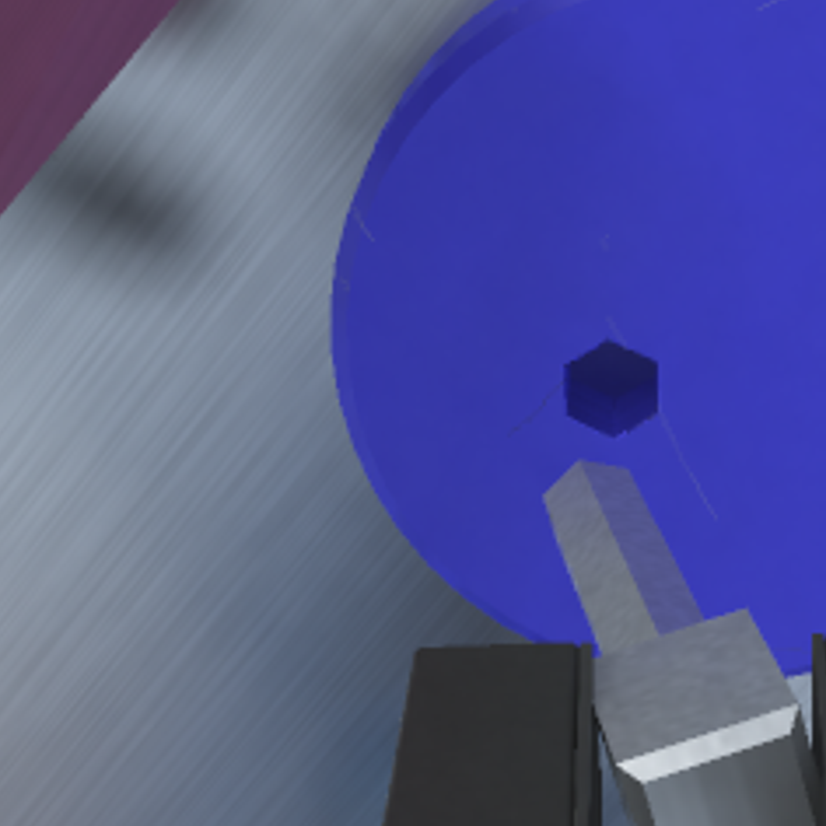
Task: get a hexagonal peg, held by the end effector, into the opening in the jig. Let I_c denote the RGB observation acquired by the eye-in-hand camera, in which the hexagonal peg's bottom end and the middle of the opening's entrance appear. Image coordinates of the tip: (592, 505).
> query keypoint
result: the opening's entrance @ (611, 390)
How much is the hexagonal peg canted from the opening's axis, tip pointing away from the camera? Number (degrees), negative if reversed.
2
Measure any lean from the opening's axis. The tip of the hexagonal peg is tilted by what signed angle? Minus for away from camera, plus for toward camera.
-2°
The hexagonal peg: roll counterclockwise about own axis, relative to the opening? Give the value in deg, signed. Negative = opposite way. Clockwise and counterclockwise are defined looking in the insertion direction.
12
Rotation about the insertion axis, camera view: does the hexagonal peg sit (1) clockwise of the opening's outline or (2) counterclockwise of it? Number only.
2
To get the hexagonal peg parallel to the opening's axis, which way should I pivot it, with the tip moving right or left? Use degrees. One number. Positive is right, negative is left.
11
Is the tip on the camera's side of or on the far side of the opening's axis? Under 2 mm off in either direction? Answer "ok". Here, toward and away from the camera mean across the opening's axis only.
ok
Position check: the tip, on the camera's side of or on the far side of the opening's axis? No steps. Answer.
Camera's side
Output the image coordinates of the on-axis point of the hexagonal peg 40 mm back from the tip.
(711, 771)
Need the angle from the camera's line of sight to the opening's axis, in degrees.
20°
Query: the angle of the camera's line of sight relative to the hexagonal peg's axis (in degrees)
24°
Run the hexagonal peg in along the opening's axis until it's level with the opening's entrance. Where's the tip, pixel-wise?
(599, 381)
